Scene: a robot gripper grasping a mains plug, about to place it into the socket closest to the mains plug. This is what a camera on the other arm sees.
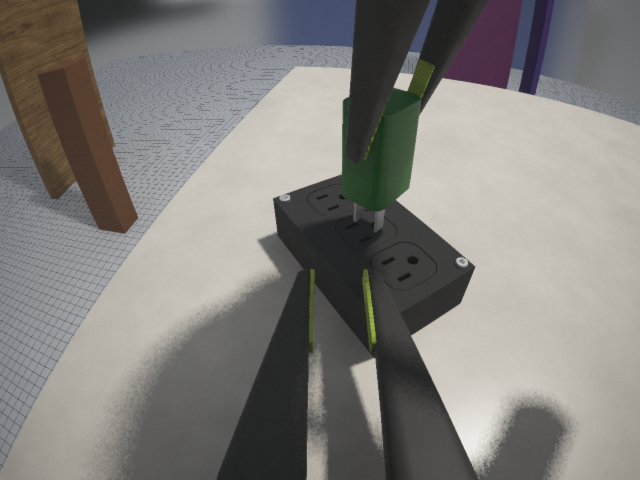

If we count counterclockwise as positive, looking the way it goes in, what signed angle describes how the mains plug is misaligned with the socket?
18°
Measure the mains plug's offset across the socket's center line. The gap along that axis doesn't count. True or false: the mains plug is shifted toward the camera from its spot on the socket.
True
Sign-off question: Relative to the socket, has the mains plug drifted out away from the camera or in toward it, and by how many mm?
In toward the camera, 1.8 mm
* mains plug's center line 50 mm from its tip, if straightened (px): (381, 132)
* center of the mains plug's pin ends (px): (373, 219)
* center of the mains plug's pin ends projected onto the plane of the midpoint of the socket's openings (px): (372, 231)
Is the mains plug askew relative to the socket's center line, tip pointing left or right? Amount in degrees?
0°
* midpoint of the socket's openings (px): (366, 228)
